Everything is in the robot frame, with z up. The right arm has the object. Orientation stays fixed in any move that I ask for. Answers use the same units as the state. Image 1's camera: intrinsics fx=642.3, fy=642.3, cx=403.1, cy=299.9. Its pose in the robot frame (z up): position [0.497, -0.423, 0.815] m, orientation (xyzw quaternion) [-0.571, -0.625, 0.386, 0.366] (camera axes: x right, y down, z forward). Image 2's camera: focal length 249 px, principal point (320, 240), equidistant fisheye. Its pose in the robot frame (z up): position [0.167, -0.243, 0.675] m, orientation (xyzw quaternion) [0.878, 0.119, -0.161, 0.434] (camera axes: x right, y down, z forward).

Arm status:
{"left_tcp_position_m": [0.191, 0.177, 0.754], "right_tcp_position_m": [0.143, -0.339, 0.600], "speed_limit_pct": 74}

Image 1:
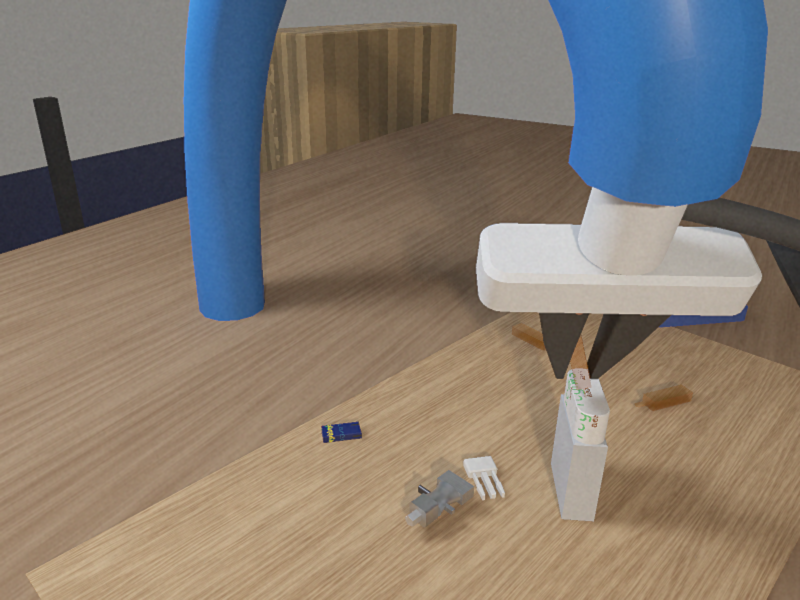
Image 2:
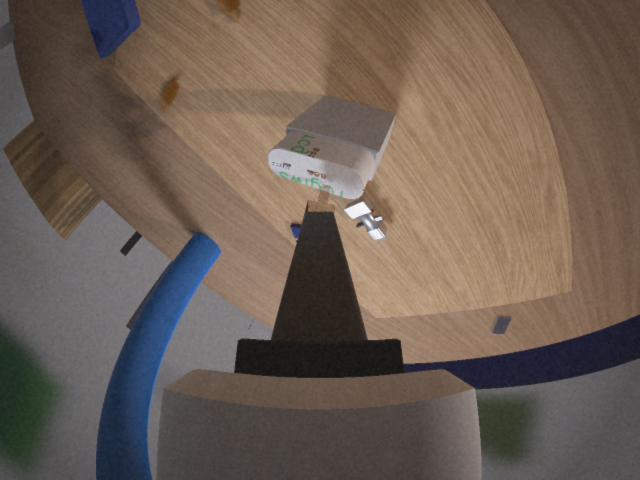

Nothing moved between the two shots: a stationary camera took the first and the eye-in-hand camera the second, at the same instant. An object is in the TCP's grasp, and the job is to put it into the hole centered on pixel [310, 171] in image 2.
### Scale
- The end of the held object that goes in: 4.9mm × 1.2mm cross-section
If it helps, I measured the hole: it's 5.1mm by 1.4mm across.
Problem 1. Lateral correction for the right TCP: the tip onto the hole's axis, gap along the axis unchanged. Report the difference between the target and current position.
[-0.010, 0.004, 0.000]
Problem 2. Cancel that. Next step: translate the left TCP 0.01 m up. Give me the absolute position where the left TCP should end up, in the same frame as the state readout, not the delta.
[0.191, 0.177, 0.764]
